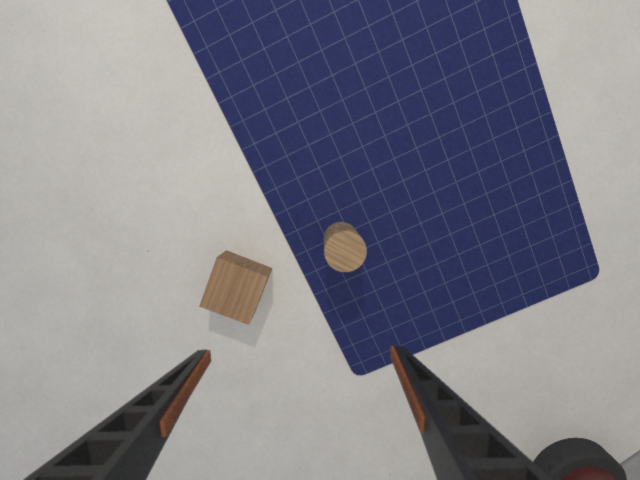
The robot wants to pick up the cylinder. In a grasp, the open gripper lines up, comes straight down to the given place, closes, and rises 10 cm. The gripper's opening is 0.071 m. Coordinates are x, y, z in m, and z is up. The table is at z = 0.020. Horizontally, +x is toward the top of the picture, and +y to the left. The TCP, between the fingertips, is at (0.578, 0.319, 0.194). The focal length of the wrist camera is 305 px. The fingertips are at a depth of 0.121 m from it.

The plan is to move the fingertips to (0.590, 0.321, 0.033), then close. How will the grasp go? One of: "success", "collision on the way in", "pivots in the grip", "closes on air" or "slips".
collision on the way in

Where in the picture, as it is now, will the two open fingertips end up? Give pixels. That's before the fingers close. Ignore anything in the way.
(269, 243) and (348, 241)

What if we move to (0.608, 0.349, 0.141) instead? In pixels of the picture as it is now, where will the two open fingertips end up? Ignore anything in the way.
(185, 250) and (315, 247)

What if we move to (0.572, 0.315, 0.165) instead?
(238, 332) and (382, 329)

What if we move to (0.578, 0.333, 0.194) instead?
(173, 355) and (352, 351)

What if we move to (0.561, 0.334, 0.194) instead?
(176, 391) and (351, 388)

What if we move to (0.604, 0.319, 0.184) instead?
(214, 285) and (387, 281)

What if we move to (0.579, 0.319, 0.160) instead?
(234, 315) and (375, 312)

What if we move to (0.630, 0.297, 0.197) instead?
(257, 224) and (460, 220)
